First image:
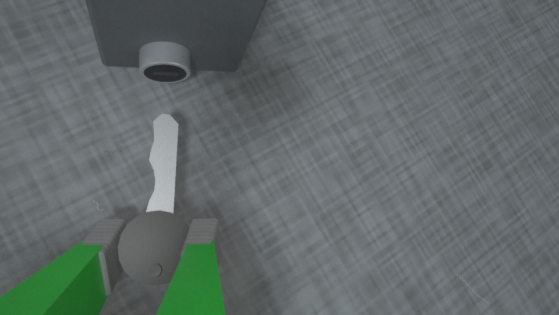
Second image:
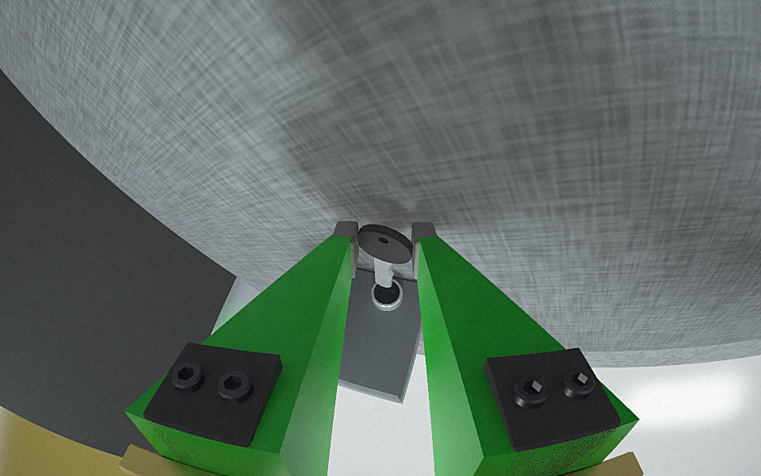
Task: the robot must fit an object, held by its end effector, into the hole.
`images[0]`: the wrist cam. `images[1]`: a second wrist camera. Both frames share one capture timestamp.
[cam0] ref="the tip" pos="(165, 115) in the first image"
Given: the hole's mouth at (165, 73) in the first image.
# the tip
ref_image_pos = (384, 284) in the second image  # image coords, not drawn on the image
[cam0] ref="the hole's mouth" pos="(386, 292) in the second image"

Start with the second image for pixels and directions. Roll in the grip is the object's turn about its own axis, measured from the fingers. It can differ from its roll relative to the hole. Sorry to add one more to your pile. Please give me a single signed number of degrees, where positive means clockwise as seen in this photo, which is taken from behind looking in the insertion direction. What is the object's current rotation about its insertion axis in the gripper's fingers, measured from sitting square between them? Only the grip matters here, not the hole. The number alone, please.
19
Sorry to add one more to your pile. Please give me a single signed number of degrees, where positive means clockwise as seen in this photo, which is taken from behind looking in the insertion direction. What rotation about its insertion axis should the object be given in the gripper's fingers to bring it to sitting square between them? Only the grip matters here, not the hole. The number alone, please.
-19
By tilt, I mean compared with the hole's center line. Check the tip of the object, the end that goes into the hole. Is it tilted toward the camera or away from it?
Away from it
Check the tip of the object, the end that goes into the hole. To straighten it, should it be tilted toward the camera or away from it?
Toward the camera
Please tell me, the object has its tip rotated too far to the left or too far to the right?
Too far to the left.
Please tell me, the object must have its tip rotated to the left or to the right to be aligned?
To the right.
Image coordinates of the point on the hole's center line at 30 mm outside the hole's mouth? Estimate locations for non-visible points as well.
(383, 269)
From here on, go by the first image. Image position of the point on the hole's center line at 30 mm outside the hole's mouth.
(167, 156)
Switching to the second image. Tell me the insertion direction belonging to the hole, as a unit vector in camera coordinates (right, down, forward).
[0.07, 0.53, 0.84]
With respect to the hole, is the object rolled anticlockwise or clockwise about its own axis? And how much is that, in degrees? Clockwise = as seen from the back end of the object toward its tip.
4 degrees clockwise
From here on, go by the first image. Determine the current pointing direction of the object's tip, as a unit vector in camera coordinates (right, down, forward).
[-0.01, -0.97, 0.25]
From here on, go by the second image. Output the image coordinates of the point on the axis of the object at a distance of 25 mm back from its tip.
(384, 264)
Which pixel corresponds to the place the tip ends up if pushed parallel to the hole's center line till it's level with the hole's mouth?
(386, 295)
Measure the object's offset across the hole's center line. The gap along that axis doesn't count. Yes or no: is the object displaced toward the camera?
Yes
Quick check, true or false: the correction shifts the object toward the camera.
False
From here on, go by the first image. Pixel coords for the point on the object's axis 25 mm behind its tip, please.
(160, 188)
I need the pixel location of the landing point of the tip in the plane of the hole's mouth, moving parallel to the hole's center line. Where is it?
(164, 70)
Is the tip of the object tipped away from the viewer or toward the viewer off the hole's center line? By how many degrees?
1 degree away
